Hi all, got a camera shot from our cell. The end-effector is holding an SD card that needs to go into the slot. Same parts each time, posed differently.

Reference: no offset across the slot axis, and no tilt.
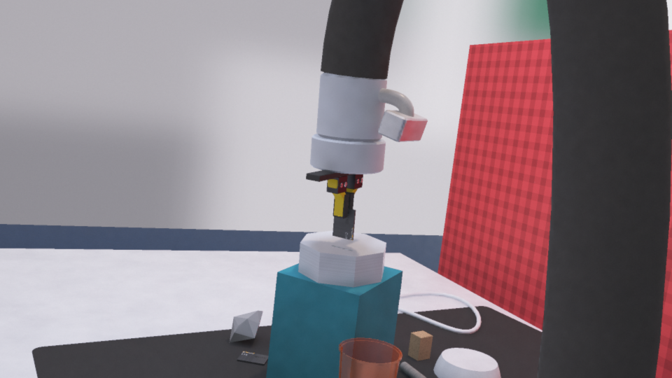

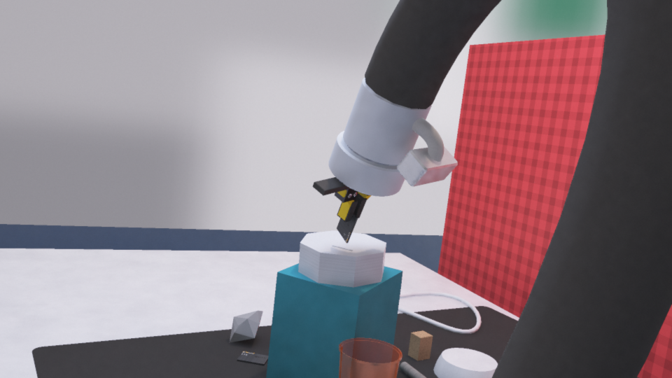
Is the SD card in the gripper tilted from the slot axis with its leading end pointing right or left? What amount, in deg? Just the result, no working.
14° left
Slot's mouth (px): [342, 247]
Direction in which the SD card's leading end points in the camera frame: [-0.30, 0.82, 0.49]
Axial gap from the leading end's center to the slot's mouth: 14.6 mm

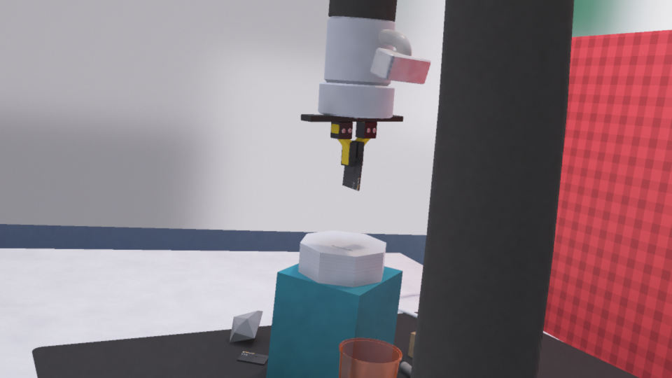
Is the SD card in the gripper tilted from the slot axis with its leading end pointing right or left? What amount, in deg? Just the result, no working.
2° left
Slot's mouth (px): [342, 247]
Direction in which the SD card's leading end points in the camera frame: [-0.10, 0.97, 0.23]
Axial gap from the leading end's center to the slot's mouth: 64.1 mm

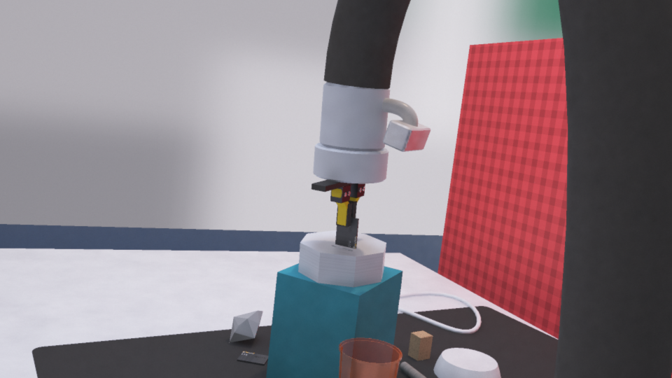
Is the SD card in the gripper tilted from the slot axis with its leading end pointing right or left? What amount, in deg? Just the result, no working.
0°
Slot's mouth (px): [342, 247]
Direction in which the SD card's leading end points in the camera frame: [-0.08, 0.98, 0.20]
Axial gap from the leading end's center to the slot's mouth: 1.8 mm

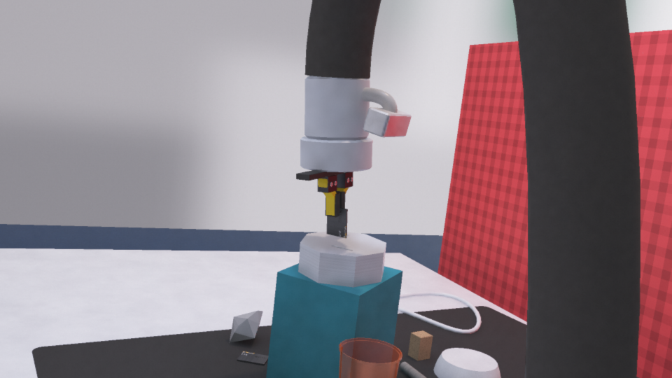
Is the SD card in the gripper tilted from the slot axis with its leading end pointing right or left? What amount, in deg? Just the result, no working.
3° right
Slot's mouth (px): [342, 247]
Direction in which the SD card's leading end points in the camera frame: [-0.02, 0.96, 0.27]
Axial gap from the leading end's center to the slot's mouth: 7.8 mm

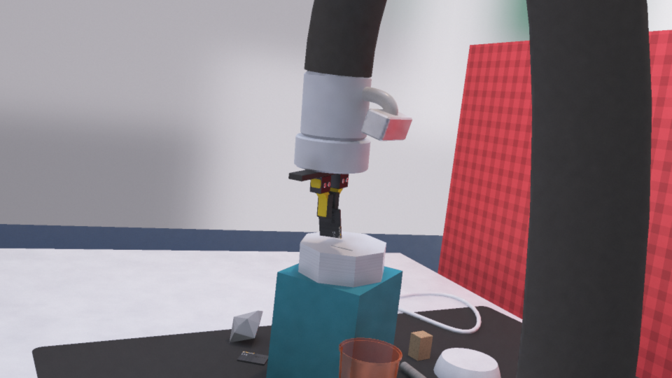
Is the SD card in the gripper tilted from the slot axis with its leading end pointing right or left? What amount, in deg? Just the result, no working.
6° right
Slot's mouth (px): [342, 247]
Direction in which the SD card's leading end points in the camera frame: [0.04, 0.93, 0.36]
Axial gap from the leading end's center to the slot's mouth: 11.8 mm

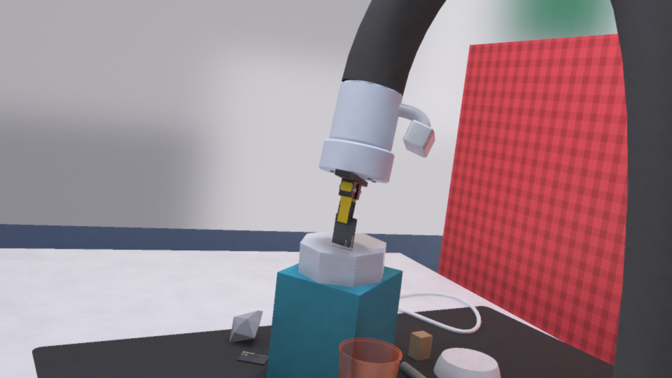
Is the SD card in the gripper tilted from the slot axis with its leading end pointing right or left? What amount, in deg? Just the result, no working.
4° left
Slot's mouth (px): [342, 247]
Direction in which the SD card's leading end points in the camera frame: [-0.14, 0.96, 0.24]
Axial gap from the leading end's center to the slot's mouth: 2.7 mm
